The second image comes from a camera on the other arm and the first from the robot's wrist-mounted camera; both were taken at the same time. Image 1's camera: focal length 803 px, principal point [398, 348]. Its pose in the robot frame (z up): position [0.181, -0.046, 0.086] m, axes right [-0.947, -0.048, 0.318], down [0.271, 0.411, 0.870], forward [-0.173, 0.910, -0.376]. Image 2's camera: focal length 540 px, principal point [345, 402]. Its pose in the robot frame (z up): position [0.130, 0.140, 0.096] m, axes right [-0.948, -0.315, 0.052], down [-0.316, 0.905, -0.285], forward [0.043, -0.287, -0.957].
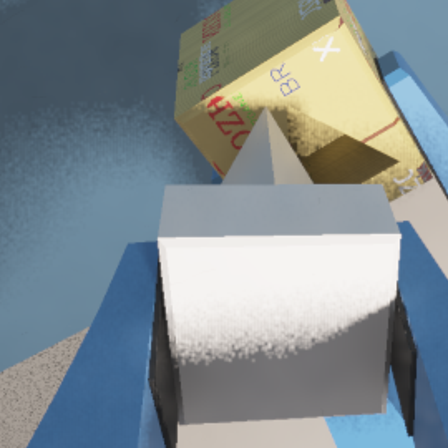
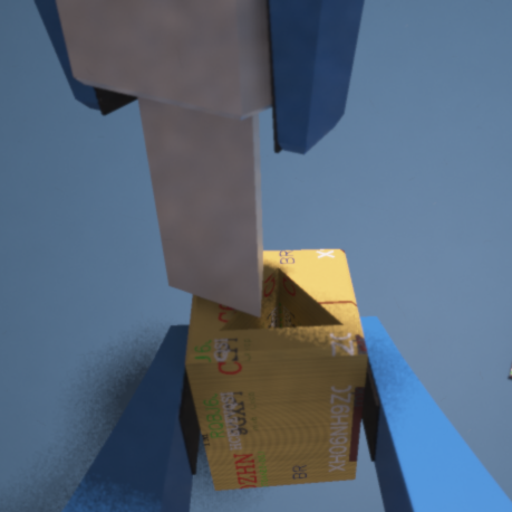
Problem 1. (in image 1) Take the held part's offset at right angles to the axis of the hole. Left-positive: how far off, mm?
12.4 mm
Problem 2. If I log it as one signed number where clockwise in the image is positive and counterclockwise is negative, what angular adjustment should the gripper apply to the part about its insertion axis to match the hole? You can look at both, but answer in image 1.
-33°
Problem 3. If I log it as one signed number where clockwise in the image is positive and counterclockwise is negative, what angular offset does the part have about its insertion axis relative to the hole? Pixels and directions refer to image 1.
33°
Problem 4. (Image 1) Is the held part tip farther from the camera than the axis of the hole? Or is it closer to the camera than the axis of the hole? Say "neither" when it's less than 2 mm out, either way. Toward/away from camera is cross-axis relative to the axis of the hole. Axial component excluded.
neither
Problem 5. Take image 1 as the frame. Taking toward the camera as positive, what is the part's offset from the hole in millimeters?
0.9 mm
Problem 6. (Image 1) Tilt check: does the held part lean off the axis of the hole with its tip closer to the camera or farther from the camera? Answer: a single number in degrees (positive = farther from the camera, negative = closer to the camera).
5
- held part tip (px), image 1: [267, 172]
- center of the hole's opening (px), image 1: [327, 164]
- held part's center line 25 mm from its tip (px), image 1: [273, 229]
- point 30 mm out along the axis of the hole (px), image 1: [345, 244]
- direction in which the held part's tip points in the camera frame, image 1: [-0.17, -0.58, 0.80]
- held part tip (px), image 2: [231, 287]
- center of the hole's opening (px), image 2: [280, 305]
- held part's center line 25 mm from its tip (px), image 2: [222, 175]
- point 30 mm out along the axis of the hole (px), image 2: [273, 173]
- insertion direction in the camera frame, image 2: [-0.05, 0.68, 0.73]
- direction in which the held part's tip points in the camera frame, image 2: [-0.07, 0.74, 0.67]
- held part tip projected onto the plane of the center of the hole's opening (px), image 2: [231, 292]
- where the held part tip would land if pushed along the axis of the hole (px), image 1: [267, 169]
